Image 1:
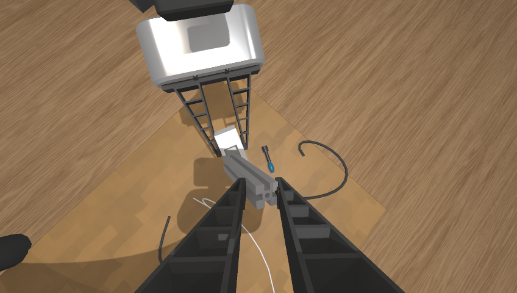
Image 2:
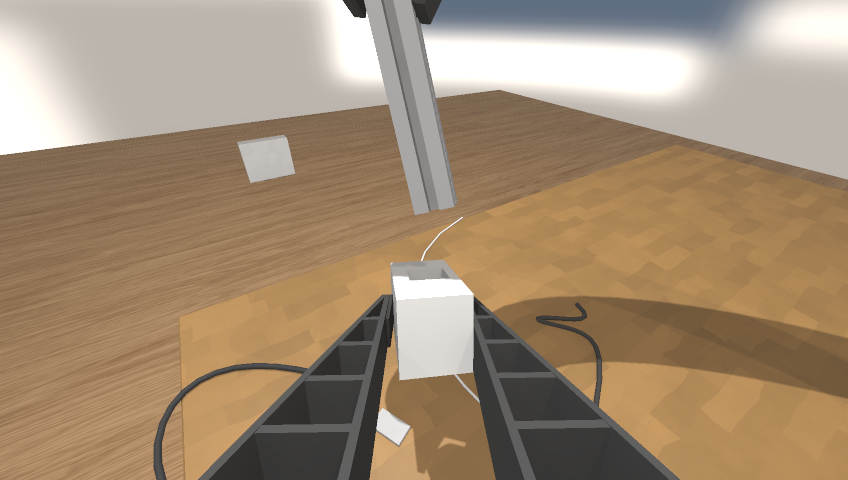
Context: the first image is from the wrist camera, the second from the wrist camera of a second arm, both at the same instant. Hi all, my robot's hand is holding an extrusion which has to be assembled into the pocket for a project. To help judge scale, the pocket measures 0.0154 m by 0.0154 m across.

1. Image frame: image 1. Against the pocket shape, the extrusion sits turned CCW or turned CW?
CW

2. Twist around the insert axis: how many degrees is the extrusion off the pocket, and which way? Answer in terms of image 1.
19°, clockwise

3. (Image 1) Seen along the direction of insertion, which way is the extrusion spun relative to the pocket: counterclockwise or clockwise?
It's spun clockwise.

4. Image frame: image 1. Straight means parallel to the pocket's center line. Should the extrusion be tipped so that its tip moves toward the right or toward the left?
Its tip should move toward the right.

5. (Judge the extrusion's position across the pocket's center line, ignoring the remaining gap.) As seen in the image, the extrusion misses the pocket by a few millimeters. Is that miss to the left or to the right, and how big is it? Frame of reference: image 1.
To the left, 4.6 mm

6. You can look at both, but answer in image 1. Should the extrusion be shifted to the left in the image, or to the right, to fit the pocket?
It should be shifted to the right.

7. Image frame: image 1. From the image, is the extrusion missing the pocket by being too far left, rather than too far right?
Yes
